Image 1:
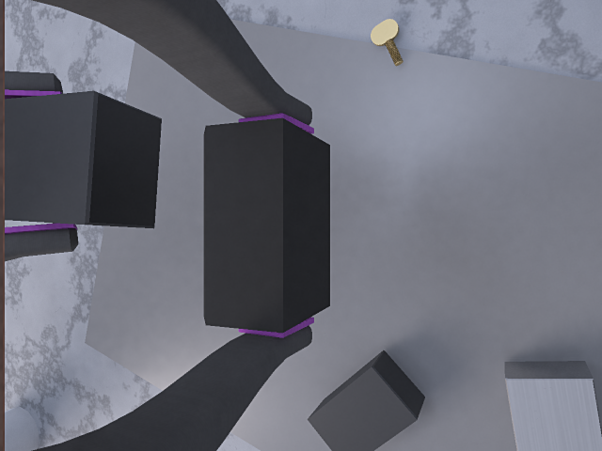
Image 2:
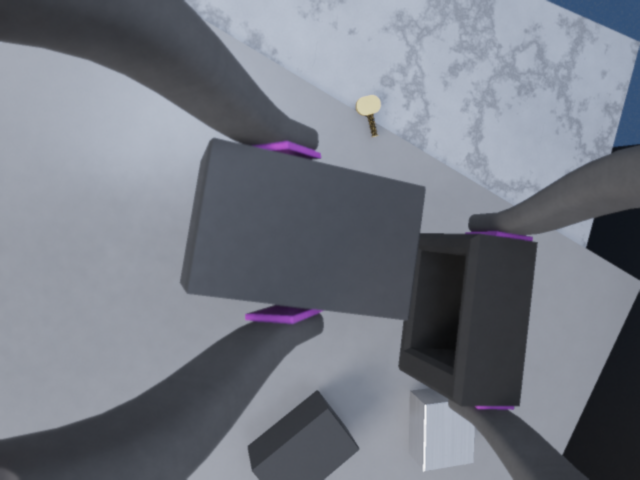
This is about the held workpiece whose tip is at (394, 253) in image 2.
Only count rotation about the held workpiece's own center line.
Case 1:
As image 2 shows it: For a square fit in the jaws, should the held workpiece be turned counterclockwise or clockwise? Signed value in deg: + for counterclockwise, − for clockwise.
-2
